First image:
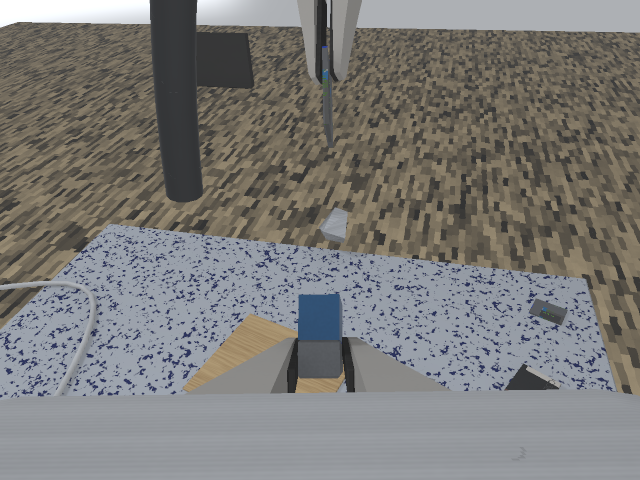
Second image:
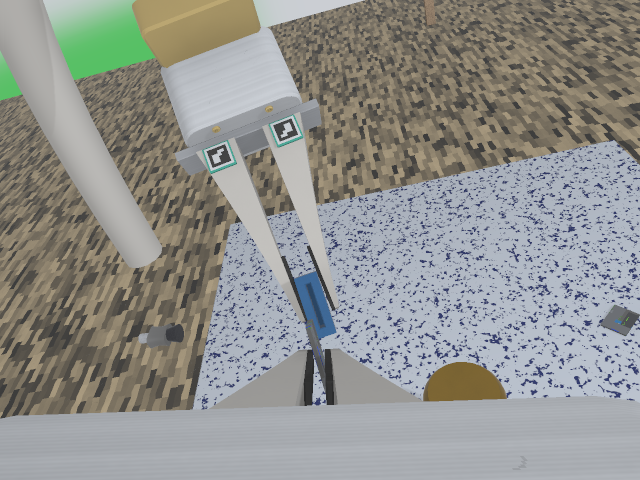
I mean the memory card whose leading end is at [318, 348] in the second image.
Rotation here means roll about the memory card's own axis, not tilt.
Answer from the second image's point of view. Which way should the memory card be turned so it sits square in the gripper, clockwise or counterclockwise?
Clockwise
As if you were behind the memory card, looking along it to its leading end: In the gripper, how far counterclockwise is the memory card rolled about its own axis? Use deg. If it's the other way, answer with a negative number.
16
